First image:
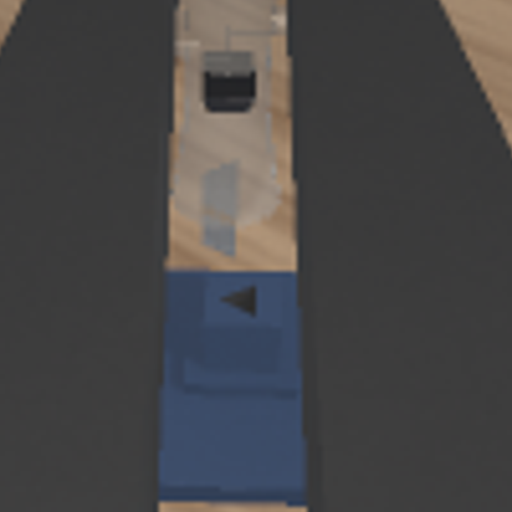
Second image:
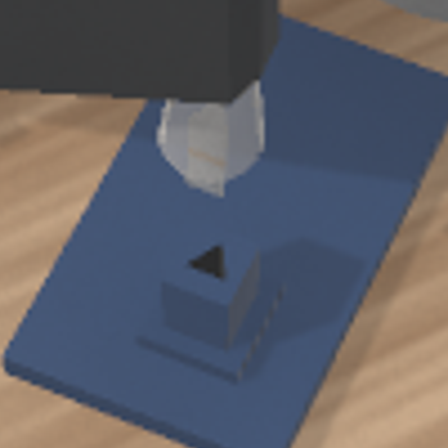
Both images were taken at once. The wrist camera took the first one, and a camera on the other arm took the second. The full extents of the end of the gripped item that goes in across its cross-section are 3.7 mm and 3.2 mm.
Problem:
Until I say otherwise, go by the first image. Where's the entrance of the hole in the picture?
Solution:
(243, 299)

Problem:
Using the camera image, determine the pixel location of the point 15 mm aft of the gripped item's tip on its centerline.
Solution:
(226, 136)

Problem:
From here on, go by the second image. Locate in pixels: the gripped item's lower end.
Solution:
(209, 182)

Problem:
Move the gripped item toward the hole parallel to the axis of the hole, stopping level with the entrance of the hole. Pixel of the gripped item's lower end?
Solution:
(208, 243)

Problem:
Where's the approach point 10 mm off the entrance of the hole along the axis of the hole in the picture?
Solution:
(211, 201)

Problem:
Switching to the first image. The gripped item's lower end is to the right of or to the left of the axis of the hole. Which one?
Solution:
Left

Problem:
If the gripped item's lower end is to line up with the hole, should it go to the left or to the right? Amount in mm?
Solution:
1.9 mm right

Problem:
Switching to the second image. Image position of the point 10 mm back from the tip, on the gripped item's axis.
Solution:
(213, 116)

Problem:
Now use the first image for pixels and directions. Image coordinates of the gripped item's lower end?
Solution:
(224, 245)

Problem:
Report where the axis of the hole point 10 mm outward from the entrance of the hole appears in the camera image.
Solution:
(244, 237)

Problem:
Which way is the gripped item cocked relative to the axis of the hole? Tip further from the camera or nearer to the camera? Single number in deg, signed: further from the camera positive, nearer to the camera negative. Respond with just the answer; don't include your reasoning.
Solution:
-2.1

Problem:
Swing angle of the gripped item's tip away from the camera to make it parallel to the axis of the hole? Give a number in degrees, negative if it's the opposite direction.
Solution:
+2.1

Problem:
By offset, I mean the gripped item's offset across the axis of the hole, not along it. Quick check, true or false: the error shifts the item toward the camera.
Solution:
True

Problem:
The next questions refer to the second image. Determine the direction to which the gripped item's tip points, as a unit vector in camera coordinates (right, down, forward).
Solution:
[-0.04, 0.35, 0.94]

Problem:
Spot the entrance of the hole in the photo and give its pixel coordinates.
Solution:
(211, 262)

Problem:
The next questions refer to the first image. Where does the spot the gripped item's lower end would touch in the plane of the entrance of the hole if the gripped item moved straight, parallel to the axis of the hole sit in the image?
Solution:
(224, 307)

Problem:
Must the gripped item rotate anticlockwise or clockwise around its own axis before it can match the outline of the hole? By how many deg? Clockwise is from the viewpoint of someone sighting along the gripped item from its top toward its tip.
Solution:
Hard to tell from this view: probably between 17.0° clockwise and 15.0° anticlockwise. I'd look again from closer, or from another side.

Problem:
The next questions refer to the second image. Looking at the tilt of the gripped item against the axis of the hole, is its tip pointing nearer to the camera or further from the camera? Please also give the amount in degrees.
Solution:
1.6° further
